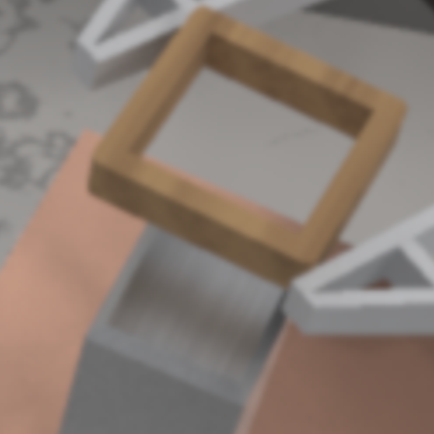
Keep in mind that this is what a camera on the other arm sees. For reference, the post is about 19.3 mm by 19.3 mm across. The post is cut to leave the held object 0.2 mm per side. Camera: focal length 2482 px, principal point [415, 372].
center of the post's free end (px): [198, 302]
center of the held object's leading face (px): [245, 164]
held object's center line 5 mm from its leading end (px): [252, 135]
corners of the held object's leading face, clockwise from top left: [191, 37], [400, 138], [302, 300], [82, 192]
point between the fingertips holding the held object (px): [188, 184]
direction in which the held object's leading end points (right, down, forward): [-0.21, 0.56, 0.81]
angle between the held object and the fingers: 94 degrees
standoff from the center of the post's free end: 19.1 mm
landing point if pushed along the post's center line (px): [210, 272]
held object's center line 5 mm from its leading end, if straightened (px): [255, 134]

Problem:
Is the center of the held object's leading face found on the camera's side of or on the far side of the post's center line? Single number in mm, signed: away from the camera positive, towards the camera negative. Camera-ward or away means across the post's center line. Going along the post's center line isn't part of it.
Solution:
4.7

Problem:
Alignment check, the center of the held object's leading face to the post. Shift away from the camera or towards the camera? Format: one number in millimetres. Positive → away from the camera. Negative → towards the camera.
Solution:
-4.7

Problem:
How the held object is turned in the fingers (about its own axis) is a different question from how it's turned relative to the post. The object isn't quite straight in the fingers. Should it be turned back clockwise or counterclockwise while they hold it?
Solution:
It should be turned back clockwise, 26 degrees.

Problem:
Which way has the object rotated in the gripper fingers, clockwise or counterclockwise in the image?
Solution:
Counterclockwise

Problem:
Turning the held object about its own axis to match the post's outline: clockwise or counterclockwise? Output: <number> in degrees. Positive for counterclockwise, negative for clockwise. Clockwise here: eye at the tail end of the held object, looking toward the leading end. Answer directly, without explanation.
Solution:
5

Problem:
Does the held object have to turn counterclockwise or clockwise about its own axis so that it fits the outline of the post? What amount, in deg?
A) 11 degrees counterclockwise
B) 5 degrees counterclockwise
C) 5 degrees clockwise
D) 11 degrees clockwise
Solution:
B

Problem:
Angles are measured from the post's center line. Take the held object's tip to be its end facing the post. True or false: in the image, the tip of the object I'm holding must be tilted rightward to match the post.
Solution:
False

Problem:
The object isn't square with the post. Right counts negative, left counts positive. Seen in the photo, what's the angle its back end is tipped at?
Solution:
3°
